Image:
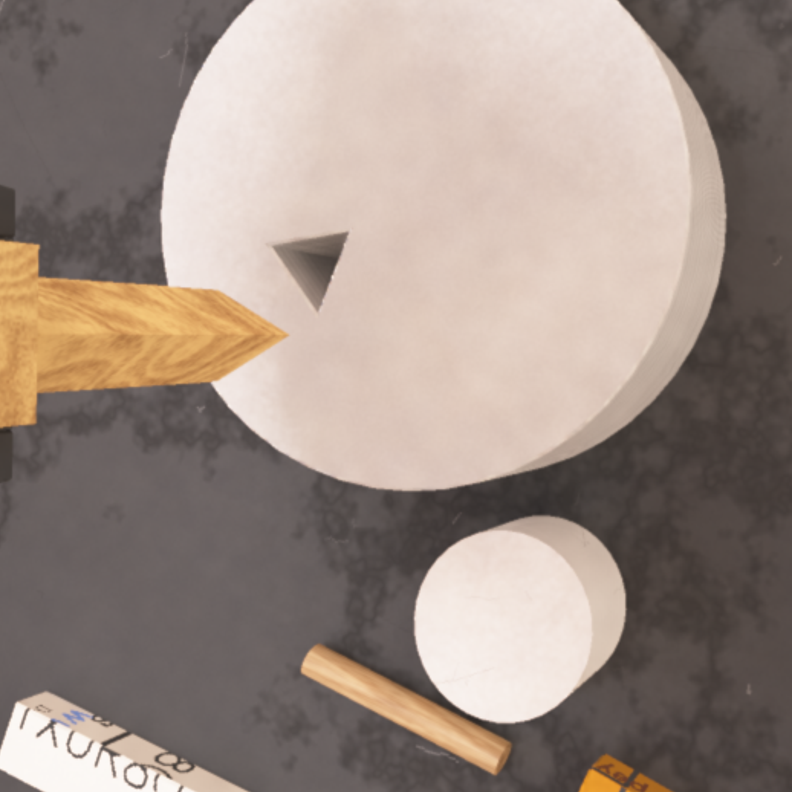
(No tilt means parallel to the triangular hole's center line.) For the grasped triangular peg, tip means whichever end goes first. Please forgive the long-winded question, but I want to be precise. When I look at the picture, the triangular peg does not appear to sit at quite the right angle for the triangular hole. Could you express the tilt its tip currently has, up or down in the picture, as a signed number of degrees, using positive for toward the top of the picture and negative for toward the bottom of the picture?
+2°
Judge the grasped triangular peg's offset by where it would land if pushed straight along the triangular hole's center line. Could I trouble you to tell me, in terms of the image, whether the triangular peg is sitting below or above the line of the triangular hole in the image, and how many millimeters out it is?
Below, 16 mm
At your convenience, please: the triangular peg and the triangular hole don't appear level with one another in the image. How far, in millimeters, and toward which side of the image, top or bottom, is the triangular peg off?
Toward the bottom, 16 mm
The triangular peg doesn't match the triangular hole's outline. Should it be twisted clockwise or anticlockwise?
anticlockwise
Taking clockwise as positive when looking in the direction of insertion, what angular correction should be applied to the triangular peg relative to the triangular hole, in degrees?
-38°
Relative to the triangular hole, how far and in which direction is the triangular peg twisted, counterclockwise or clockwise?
It's twisted 38° clockwise.
